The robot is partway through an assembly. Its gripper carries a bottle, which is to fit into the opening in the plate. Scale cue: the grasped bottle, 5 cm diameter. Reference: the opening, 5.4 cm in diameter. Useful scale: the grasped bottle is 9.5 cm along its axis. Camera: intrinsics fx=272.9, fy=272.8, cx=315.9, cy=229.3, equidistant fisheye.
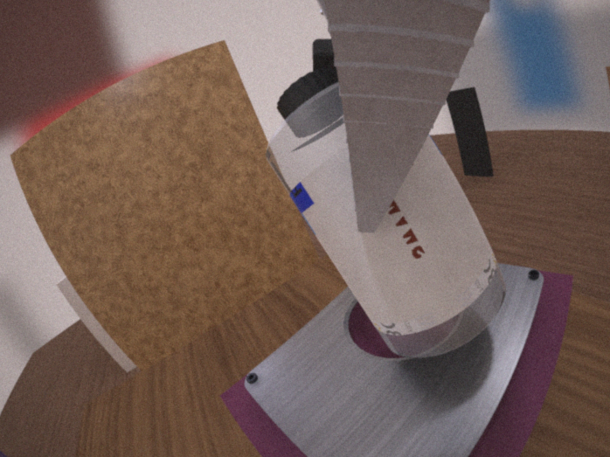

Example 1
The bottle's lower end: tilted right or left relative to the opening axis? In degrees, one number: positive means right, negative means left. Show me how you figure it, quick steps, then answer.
Lower end at x=445, y=312
50 mm back along its center line: x=379, y=196
If it were straight, that would be at x=422, y=187
The difference has a component of 42.7 px left
At about 3.2 px/mm, that's 42.7 / 3.2 = 13.3 mm
Its top leans asin(13.3 / 50) = 15° that way, so its lower end points right
Final answer: +15
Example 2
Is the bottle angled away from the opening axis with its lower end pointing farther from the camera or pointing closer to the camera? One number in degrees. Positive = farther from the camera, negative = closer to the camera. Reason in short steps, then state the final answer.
If it were straight, the bottle would be seen about 44° from end-on
It's seen about 59° from end-on
Its top leans 59 - 44 = 15° farther from the camera, so its lower end points closer to the camera
Final answer: -15
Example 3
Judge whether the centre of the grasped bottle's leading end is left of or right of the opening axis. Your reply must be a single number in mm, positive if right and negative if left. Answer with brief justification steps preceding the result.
Lower end at x=445, y=312, opening at x=402, y=309
Gap along the axis ≈ 12.6 mm
Pushed straight in, it lands at x=447, y=333
Its miss has a component of 40.3 px right
Scale that way ≈ 2.28 px/mm
Offset = 40.3 / 2.28 = 17.7 mm
Final answer: +17.7
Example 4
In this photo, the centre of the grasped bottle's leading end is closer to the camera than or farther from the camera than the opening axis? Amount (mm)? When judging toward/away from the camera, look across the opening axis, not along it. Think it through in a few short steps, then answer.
Lower end at x=445, y=312, opening at x=402, y=309
Gap along the axis ≈ 12.6 mm
Pushed straight in, it lands at x=447, y=333
Its miss has a component of 33.3 px closer to the camera
Scale that way ≈ 1.65 px/mm
Offset = 33.3 / 1.65 = 20.2 mm
Final answer: closer, 20.2 mm
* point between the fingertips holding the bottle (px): x=362, y=179
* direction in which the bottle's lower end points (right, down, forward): [0.54, 0.84, 0.04]
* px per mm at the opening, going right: 2.1
